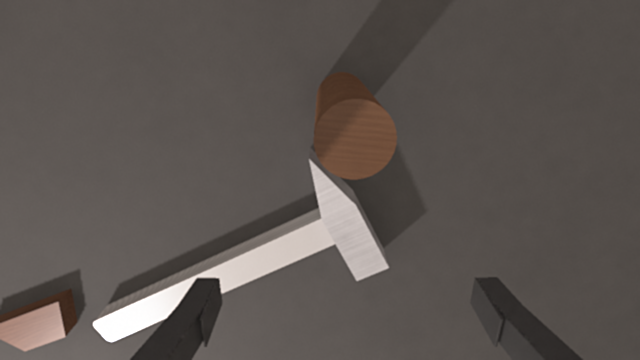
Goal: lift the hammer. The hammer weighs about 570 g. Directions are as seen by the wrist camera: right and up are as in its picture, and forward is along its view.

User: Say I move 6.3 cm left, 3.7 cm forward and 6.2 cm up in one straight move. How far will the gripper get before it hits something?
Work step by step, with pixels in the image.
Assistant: Path of the gripper's tip: (346, 290) to (221, 150)
Height above the table: 14.1 cm to 8.3 cm
After 7.3 cm, a finger hits the cylinder at (356, 179).
Answer: About 7.3 cm

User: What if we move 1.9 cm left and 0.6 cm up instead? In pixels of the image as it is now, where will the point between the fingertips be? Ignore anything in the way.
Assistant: (302, 276)

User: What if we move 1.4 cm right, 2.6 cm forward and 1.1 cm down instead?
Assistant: (370, 297)
